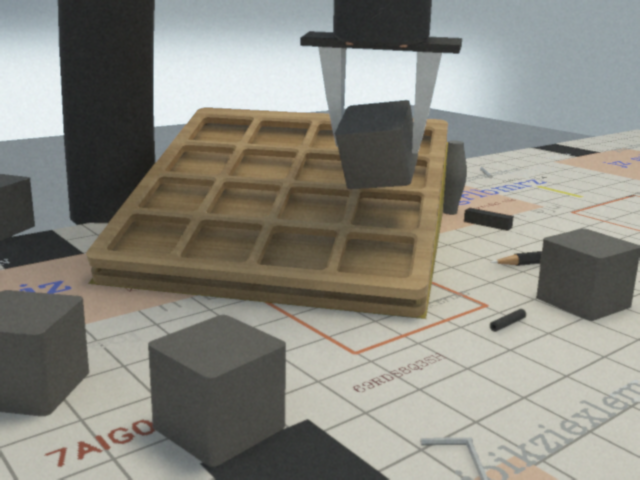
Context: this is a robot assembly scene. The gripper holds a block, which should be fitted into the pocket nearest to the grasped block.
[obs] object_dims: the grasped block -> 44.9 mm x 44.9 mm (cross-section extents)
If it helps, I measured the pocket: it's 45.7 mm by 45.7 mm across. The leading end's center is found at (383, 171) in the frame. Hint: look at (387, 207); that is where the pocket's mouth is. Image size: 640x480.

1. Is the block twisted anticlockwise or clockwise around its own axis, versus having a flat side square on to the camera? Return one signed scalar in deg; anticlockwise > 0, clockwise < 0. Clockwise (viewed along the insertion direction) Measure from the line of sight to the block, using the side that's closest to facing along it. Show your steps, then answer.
Across its leading end, its midline runs from (352, 173) to (414, 168)
Square to the camera, that would run from (351, 177) to (414, 164)
So it's rolled about 15° clockwise
Answer: -15
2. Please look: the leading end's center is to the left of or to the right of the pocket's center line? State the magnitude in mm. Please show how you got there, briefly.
Leading end at (383, 171), pocket at (387, 207)
Gap along the axis ≈ 25.4 mm
Pushed straight in, it lands at (382, 201)
Its miss has a component of 4.4 px to the left
Scale that way ≈ 1.41 px/mm
Offset = 4.4 / 1.41 = 3.1 mm
Answer: left, 3.1 mm
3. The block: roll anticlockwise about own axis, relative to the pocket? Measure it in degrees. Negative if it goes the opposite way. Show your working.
Across its leading end, its midline runs from (352, 173) to (414, 168)
Matched to the pocket, that would run from (351, 173) to (415, 168)
So it's rolled about 2° clockwise
Answer: -2
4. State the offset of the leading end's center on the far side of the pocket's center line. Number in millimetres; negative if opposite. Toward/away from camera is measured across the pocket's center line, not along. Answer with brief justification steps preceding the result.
Leading end at (383, 171), pocket at (387, 207)
Gap along the axis ≈ 25.4 mm
Pushed straight in, it lands at (382, 201)
Its miss has a component of 6.1 px further from the camera
Scale that way ≈ 0.76 px/mm
Offset = 6.1 / 0.76 = 8.0 mm
Answer: 8.0
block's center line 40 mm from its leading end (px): (373, 119)
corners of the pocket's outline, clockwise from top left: (360, 188), (422, 193), (416, 228), (349, 223)
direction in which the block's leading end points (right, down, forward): [0.21, 0.82, 0.53]
